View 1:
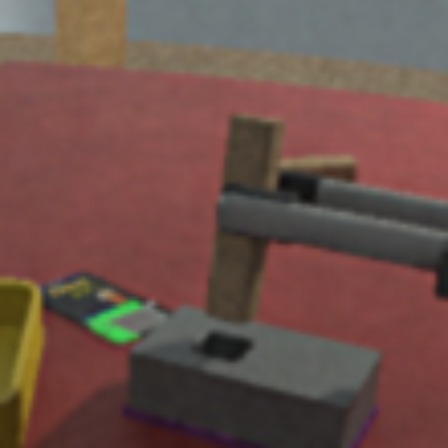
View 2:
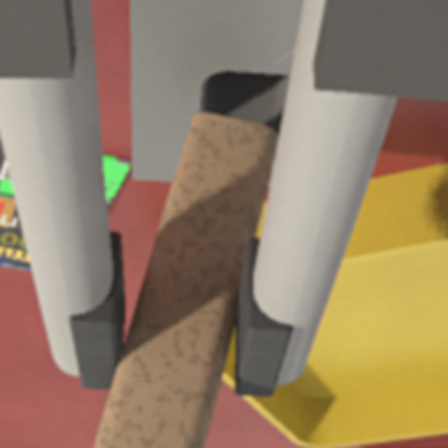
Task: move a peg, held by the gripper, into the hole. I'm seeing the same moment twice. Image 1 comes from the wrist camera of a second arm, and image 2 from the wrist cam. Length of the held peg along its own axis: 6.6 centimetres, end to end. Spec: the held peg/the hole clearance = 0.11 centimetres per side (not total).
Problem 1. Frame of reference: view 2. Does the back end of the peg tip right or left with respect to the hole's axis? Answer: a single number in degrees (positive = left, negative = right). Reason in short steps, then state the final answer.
Leading end at [233, 144]
50 mm back along its center line: [163, 402]
If it were straight, that would be at [228, 412]
The difference has a component of 65.4 px left
At about 6.61 px/mm, that's 65.4 / 6.61 = 9.9 mm
Its back end leans asin(9.9 / 50) = 11° that way, so its leading end points right
Answer: +11

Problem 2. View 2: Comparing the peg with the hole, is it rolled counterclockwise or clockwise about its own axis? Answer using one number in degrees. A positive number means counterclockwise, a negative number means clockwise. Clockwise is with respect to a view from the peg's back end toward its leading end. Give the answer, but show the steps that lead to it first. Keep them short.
Across its leading end, its midline runs from [193, 135] to [272, 152]
Matched to the hole, that would run from [193, 135] to [272, 153]
So it's rolled about 1° counterclockwise
Answer: +1

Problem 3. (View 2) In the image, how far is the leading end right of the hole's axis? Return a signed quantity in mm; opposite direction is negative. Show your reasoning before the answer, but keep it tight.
Leading end at [233, 144], hole at [252, 106]
Gap along the axis ≈ 9.7 mm
Pushed straight in, it lands at [233, 101]
Its miss has a component of 18.8 px left
Scale that way ≈ 5.48 px/mm
Offset = 18.8 / 5.48 = 3.4 mm
Answer: -3.4

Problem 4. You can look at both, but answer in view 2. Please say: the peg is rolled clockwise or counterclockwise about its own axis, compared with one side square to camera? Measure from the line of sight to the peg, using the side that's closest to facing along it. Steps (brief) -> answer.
Across its leading end, its midline runs from [193, 135] to [272, 152]
Square to the camera, that would run from [193, 133] to [272, 154]
So it's rolled about 5° counterclockwise
Answer: counterclockwise

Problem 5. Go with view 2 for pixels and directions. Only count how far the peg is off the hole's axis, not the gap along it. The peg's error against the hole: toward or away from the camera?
Toward

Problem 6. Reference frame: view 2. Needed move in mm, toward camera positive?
-1.3 mm
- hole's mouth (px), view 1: [222, 345]
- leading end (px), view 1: [231, 316]
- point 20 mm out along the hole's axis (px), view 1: [225, 290]
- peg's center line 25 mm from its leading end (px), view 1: [241, 242]
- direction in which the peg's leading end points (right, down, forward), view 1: [-0.13, 0.96, 0.25]
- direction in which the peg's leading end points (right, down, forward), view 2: [0.24, -0.88, 0.41]
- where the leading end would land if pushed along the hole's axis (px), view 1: [229, 342]

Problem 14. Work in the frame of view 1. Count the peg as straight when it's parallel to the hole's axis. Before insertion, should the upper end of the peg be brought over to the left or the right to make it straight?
left

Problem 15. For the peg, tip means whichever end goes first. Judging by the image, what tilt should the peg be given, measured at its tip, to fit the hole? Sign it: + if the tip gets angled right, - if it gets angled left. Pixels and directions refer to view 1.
4°

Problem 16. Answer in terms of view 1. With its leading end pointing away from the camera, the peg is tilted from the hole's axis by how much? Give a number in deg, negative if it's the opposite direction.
-11

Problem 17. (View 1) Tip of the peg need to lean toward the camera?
No
